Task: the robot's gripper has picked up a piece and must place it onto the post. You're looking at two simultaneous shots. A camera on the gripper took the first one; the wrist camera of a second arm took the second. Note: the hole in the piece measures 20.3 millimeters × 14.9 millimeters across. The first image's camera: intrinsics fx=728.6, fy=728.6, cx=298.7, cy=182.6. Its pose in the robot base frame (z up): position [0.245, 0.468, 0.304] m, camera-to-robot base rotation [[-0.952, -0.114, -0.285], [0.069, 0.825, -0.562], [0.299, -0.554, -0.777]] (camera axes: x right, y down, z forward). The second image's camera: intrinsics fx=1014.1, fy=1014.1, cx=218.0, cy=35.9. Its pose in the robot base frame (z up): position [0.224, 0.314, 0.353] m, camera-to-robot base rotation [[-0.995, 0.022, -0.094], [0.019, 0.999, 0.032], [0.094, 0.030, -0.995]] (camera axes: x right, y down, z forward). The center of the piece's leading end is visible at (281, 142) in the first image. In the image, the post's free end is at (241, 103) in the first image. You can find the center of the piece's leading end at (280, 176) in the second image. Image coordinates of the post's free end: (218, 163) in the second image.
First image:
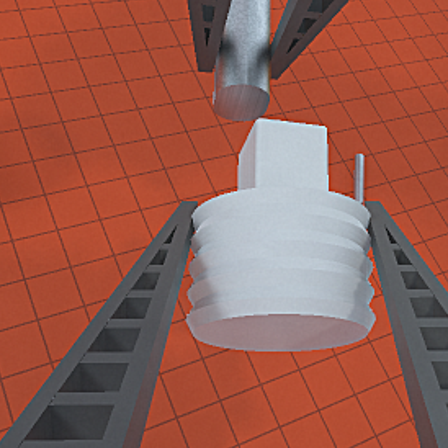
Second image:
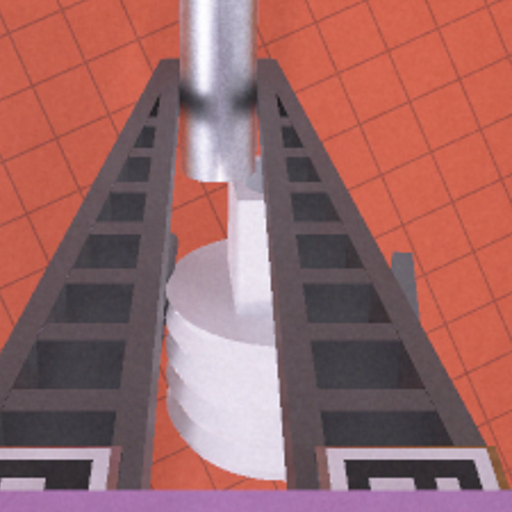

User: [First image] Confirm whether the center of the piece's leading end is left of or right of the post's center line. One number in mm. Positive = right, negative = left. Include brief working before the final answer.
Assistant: Leading end at (281, 142), post at (241, 103)
Gap along the axis ≈ 5.8 mm
Pushed straight on, it lands at (281, 123)
Its miss has a component of 40.0 px right
Scale that way ≈ 3.75 px/mm
Offset = 40.0 / 3.75 = 10.7 mm
Final answer: 10.7
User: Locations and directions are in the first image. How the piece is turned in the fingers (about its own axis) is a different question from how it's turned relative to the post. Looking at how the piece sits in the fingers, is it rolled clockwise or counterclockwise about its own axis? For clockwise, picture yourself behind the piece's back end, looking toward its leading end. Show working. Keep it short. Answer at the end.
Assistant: Across its leading end, its midline runs from (246, 138) to (314, 146)
Square in the fingers, that would run from (245, 142) to (316, 142)
So it's rolled about 15° clockwise
Final answer: clockwise
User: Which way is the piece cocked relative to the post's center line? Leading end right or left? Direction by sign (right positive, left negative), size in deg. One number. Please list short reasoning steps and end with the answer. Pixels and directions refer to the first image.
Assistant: Leading end at (281, 142)
50 mm back along its center line: (280, 326)
If it were straight, that would be at (281, 326)
The difference has a component of 0.3 px left
At about 4.11 px/mm, that's 0.3 / 4.11 = 0.1 mm
Its back end leans asin(0.1 / 50) = 0° that way
Final answer: 0
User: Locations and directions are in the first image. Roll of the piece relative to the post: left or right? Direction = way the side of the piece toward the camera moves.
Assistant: right
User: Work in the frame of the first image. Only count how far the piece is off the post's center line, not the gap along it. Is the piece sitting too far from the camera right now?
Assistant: Yes
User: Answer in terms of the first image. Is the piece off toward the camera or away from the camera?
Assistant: away from the camera
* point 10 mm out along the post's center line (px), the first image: (240, 138)
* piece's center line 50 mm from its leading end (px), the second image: (276, 402)
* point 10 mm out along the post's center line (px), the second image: (218, 213)
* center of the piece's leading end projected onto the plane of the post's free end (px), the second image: (280, 148)
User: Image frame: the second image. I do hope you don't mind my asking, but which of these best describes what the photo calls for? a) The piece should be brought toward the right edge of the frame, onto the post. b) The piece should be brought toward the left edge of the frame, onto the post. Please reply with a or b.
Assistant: b
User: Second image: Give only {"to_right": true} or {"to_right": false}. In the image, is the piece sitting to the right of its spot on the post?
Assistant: {"to_right": true}
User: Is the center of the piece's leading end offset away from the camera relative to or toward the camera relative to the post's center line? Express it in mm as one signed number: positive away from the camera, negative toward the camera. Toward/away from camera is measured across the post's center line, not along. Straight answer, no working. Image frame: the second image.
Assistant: 8.9
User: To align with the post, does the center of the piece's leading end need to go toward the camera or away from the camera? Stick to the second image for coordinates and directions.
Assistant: toward
